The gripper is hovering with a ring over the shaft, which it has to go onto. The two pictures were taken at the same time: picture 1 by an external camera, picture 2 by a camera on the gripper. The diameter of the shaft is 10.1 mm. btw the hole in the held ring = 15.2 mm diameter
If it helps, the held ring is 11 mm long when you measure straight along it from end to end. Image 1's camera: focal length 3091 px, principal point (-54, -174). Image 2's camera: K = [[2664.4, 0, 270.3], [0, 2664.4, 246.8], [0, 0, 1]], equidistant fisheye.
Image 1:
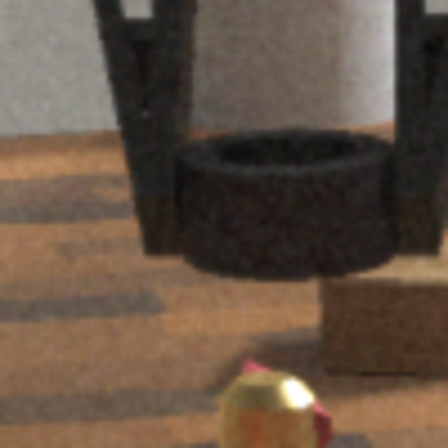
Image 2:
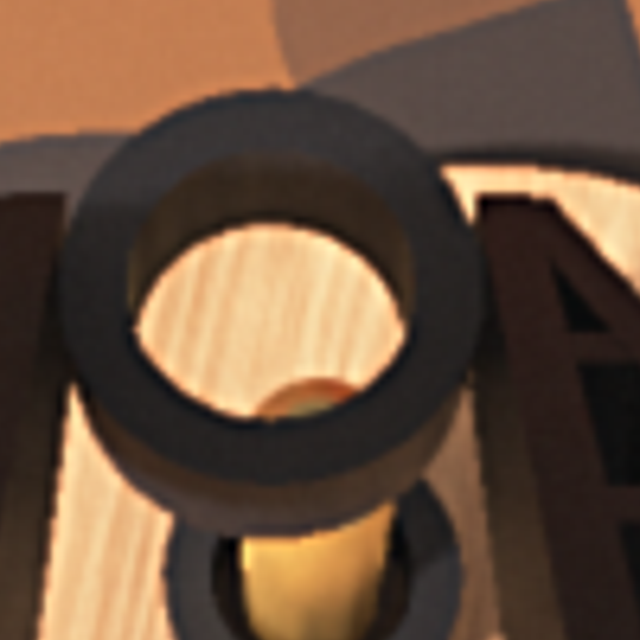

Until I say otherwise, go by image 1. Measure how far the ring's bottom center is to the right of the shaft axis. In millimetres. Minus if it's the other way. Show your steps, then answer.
Bottom at (290, 255), shaft at (265, 378)
Gap along the axis ≈ 13.6 mm
Pushed straight on, it lands at (294, 383)
Its miss has a component of 28.9 px to the right
Scale that way ≈ 9.56 px/mm
Offset = 28.9 / 9.56 = 3.0 mm
Answer: 3.0
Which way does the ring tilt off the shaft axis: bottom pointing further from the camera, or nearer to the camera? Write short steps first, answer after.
If it were straight, the ring would be seen about 78° from end-on
It's seen about 76° from end-on
Its tail end leans 78 - 76 = 2° nearer to the camera, so its bottom points further from the camera
Answer: further
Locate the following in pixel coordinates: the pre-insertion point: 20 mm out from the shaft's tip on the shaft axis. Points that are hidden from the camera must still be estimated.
(259, 191)
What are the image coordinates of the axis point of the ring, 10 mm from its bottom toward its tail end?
(286, 161)
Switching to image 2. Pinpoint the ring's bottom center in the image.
(270, 350)
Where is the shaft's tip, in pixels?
(321, 446)
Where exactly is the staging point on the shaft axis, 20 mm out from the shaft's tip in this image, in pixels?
(327, 349)
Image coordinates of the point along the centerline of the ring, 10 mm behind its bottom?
(271, 288)
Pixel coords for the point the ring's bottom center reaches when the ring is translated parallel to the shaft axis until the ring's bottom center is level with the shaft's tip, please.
(270, 416)
